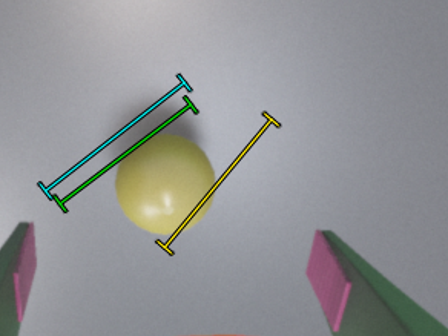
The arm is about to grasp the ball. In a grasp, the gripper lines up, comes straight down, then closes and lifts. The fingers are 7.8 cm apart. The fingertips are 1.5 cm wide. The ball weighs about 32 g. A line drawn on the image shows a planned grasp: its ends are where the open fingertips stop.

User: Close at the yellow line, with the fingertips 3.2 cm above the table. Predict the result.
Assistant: It slips out of the fingers as they lift.
